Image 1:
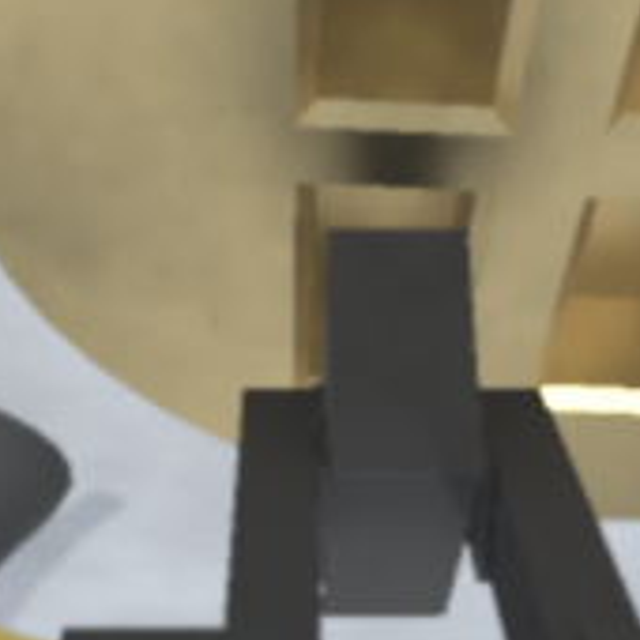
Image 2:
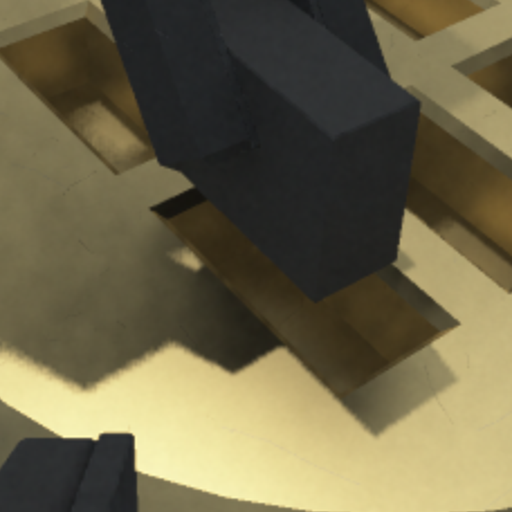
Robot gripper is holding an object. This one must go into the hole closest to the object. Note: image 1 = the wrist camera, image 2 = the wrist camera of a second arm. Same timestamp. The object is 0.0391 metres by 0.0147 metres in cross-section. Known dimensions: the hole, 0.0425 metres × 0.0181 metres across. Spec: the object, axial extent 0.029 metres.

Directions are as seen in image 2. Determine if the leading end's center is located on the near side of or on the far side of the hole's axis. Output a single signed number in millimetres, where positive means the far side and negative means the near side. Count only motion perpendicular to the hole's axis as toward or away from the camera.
5.2

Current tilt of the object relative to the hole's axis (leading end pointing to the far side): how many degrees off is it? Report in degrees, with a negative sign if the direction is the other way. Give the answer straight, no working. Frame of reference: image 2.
-1
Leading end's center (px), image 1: [386, 323]
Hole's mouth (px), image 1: [384, 305]
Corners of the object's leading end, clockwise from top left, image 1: [327, 225], [468, 226], [435, 403], [319, 403]
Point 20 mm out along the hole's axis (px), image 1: [381, 451]
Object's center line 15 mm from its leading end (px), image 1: [390, 439]
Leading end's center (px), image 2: [271, 204]
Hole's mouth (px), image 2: [298, 263]
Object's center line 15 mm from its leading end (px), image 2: [278, 123]
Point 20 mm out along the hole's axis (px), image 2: [301, 158]
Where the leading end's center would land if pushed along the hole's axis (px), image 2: [271, 238]
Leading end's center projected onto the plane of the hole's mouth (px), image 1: [387, 274]

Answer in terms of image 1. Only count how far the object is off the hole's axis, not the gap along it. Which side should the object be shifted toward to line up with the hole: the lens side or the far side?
the far side

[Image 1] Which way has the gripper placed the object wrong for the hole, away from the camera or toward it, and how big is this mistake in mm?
Toward the camera, 6.6 mm.
